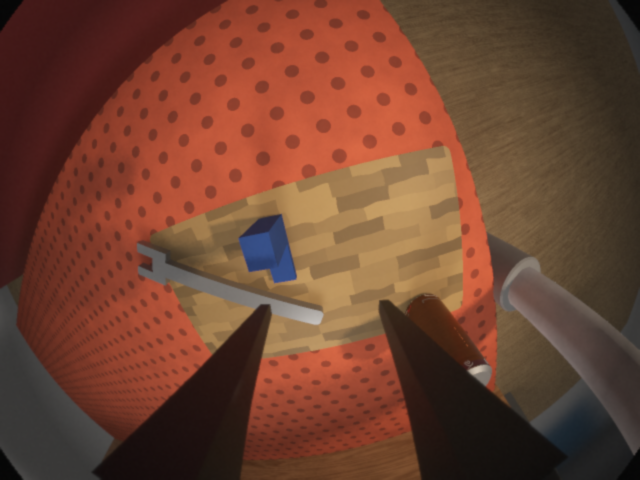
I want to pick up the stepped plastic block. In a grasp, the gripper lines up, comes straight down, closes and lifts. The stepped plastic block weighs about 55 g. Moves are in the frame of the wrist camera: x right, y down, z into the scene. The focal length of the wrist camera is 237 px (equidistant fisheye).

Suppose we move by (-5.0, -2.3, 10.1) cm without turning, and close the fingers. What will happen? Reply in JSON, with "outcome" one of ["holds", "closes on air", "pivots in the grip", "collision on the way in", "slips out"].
{"outcome": "holds"}
